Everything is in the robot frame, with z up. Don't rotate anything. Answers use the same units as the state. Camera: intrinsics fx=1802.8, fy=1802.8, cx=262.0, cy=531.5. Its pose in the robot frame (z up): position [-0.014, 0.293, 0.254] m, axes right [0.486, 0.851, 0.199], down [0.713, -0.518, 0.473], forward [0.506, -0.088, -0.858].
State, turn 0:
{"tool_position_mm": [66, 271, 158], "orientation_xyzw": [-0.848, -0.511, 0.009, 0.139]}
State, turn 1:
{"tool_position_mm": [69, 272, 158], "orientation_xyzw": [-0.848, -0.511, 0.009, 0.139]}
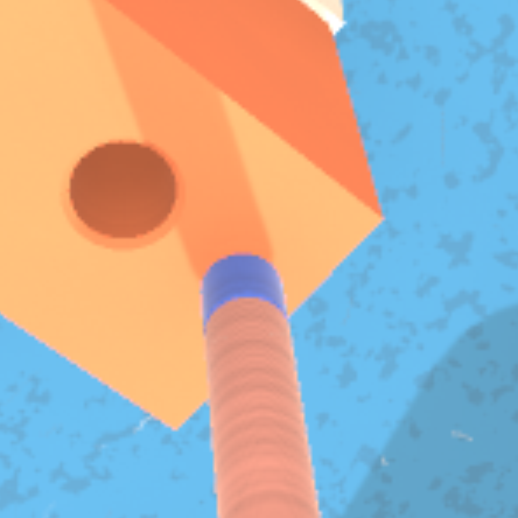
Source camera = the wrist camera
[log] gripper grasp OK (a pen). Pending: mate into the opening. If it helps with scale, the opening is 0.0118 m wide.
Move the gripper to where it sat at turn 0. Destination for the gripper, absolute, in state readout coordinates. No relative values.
[66, 271, 158]
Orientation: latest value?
[-0.848, -0.511, 0.009, 0.139]
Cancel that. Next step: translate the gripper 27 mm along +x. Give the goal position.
[96, 272, 158]
